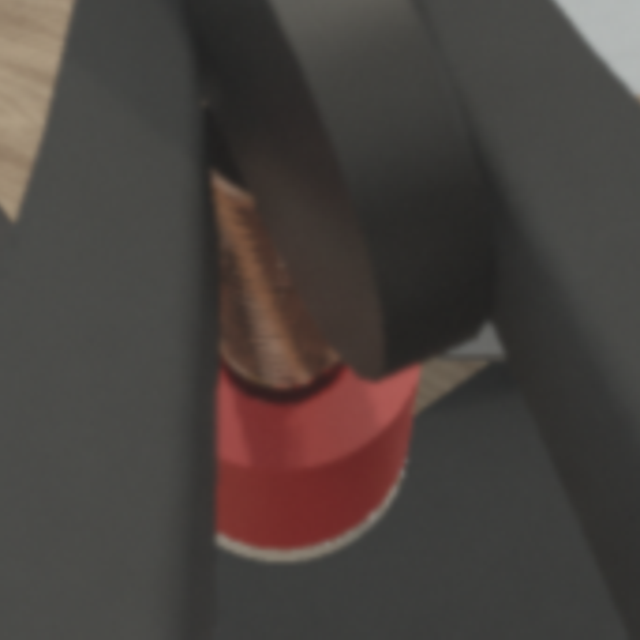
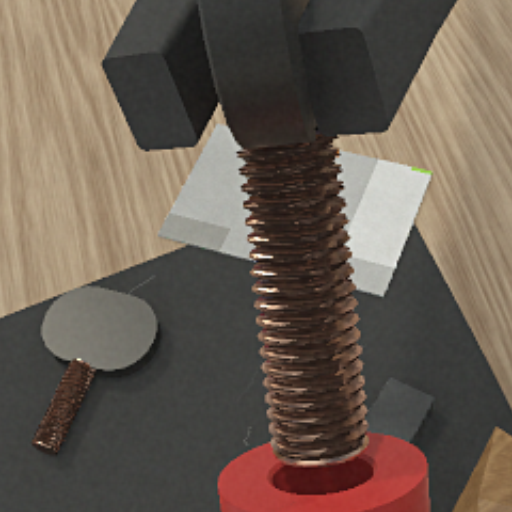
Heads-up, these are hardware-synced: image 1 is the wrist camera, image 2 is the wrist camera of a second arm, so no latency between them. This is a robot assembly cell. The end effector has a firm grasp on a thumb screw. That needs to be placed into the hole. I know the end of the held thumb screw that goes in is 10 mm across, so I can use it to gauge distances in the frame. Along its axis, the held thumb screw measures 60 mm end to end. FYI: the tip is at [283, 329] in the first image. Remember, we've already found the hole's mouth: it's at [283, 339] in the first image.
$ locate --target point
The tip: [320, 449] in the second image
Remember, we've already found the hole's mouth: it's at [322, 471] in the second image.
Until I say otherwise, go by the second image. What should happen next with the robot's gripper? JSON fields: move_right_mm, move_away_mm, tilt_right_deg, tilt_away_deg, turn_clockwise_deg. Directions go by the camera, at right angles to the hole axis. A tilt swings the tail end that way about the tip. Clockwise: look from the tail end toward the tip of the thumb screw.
{"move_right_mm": 0.0, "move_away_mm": -0.1, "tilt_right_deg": 0, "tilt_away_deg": 0, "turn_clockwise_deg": 0}
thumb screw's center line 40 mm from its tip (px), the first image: [273, 64]
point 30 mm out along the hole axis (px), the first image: [278, 161]
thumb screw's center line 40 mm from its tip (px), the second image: [274, 41]
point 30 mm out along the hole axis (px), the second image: [289, 173]
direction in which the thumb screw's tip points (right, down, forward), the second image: [0.14, 0.96, 0.23]
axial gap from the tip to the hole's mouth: 2.3 mm
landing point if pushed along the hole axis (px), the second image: [322, 470]
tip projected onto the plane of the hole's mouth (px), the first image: [283, 340]
